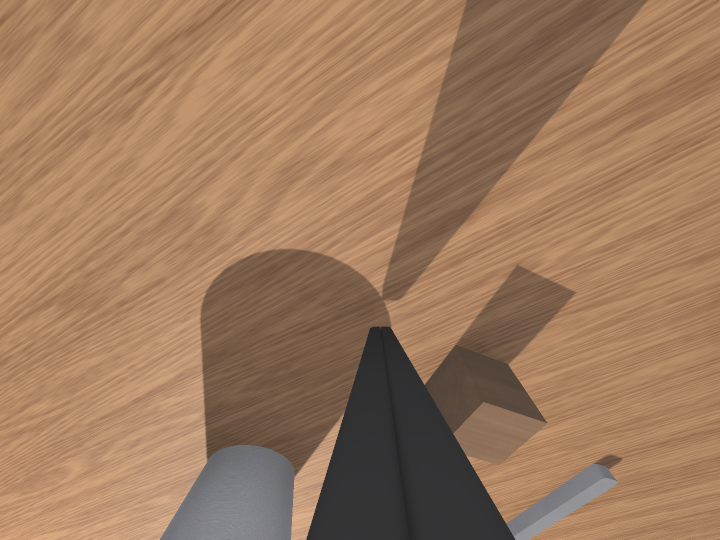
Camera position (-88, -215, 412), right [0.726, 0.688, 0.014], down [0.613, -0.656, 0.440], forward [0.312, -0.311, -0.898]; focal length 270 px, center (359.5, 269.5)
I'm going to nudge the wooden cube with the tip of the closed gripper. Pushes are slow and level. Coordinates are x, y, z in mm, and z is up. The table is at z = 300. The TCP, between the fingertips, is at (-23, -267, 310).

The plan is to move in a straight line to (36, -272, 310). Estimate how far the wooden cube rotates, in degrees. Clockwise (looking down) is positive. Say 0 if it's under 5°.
-27

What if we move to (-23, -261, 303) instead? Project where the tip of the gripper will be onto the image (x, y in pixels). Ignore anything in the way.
(387, 314)

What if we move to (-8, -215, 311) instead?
(490, 280)

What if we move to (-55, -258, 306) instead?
(342, 273)

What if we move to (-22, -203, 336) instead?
(531, 268)
